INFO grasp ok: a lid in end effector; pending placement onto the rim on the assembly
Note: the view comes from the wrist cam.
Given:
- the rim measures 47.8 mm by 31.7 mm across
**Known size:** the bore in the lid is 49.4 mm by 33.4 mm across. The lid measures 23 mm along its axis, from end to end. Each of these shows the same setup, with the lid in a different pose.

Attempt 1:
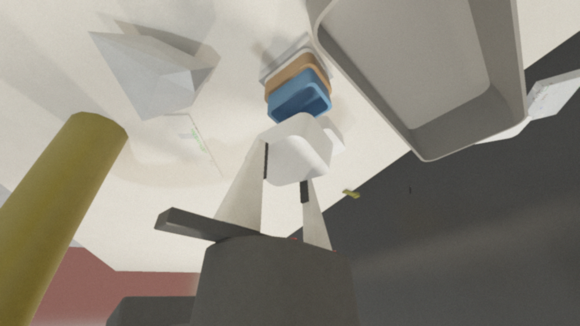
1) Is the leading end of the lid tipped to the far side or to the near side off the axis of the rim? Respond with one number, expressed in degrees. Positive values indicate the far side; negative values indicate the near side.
6
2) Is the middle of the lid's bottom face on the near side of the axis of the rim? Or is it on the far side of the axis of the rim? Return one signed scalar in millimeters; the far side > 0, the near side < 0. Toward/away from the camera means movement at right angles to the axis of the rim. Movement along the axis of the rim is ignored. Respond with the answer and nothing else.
3.6
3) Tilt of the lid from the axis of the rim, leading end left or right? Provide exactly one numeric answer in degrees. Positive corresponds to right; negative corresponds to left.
17
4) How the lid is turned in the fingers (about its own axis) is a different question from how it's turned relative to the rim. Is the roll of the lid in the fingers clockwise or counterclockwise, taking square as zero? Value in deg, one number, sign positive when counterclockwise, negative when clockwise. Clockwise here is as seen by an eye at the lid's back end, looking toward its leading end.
1
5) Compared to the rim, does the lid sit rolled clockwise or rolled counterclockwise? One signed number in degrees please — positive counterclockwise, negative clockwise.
2

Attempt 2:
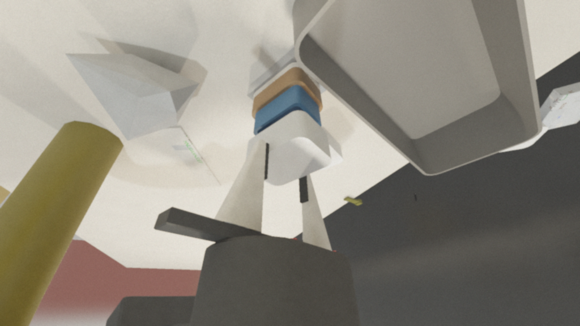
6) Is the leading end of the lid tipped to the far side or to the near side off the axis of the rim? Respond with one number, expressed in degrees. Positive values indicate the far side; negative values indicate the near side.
0
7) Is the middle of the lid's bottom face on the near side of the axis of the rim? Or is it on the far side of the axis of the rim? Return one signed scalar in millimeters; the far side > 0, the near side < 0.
0.0
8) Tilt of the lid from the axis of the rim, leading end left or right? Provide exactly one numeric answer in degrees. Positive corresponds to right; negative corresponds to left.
0
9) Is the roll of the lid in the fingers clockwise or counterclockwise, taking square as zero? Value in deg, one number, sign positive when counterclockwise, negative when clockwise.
0
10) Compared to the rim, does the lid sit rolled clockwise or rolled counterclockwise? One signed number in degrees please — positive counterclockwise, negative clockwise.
0

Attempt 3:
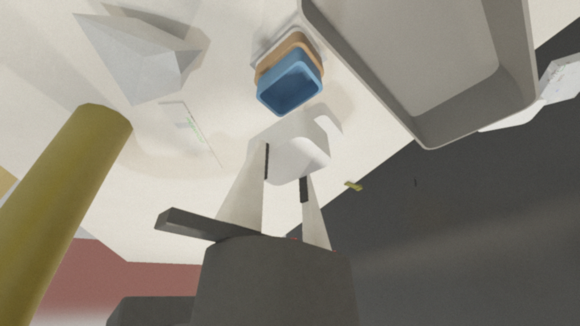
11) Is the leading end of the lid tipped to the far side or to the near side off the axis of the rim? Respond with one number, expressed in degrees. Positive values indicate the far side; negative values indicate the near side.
0
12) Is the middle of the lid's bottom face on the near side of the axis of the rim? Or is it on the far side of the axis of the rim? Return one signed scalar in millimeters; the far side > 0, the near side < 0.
14.5
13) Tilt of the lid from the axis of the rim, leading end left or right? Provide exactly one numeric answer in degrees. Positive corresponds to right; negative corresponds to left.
0
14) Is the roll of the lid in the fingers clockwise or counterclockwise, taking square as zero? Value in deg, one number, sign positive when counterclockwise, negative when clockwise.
0
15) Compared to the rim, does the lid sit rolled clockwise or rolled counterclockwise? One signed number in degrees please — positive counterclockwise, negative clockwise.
0

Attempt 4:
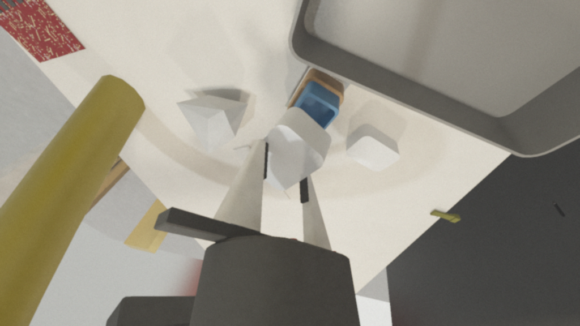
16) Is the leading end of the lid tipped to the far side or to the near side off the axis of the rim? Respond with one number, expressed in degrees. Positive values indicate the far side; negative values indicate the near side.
3
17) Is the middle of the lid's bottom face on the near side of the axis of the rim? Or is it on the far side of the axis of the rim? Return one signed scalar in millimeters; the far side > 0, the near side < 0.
-2.5
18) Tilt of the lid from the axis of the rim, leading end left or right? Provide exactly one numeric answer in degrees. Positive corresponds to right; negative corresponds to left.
10
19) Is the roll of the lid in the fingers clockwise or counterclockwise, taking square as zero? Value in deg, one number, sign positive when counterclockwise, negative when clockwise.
18
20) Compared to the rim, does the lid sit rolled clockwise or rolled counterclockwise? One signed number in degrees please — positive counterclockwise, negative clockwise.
-8

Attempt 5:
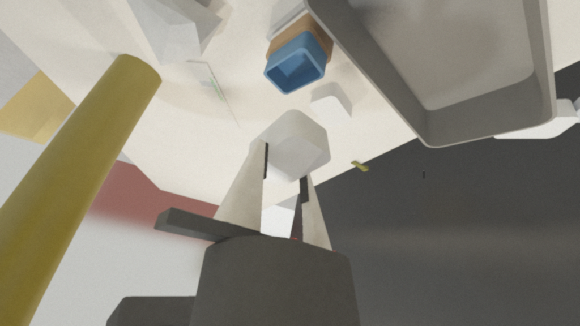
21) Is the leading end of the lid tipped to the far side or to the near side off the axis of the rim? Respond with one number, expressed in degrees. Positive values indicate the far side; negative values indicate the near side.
13
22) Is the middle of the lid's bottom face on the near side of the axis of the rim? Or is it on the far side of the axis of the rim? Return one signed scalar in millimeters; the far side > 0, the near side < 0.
3.0
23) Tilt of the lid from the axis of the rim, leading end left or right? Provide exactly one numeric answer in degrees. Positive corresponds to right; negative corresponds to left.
-10
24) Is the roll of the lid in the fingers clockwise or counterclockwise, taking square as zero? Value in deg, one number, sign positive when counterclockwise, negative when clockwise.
8
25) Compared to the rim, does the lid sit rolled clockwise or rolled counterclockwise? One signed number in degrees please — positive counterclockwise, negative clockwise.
8

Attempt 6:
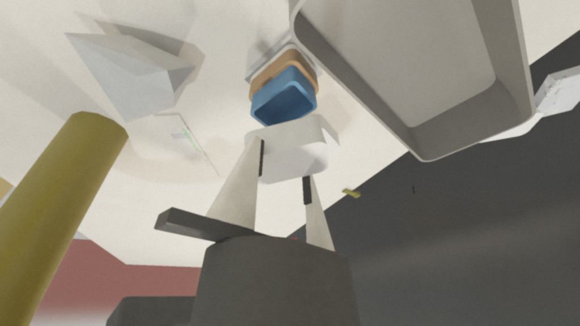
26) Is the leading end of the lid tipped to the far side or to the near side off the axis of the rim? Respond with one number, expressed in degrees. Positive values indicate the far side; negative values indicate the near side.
-1
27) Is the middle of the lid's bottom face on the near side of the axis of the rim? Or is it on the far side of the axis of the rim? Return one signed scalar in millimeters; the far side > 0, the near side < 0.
7.8
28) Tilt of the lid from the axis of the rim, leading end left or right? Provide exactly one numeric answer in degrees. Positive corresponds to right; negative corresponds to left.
-8
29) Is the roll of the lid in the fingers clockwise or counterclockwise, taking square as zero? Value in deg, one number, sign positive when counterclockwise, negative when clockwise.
-29
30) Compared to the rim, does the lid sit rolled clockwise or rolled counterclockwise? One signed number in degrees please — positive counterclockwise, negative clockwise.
-29

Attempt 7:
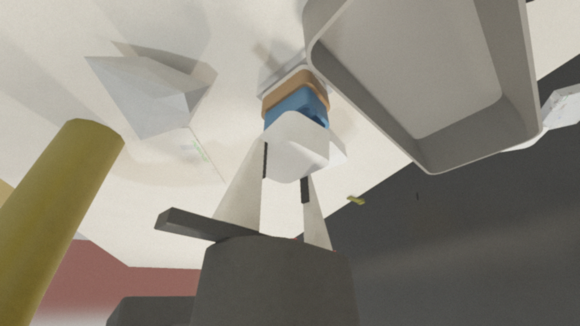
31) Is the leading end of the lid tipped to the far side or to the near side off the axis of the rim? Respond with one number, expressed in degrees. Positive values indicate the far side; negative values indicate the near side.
-5
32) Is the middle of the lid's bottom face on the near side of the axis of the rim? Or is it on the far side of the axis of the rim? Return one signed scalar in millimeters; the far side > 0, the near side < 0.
-5.8
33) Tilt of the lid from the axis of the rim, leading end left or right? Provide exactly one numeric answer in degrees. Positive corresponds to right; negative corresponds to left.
8
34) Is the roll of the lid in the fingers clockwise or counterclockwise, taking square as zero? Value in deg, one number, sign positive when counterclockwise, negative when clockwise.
14
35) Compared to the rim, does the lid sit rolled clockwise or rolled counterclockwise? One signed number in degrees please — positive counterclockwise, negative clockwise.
14

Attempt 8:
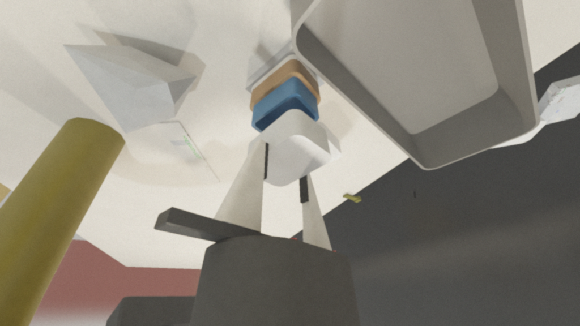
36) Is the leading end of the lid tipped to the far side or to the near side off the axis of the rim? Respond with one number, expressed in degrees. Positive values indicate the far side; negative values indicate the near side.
1
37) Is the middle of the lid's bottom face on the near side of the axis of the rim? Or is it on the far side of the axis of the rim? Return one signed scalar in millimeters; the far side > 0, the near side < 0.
3.7
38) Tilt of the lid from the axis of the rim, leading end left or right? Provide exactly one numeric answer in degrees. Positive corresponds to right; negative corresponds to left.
-1
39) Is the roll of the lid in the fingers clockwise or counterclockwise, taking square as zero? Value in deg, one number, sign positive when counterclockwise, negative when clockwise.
6
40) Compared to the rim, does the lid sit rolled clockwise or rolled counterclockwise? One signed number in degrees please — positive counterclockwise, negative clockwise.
6
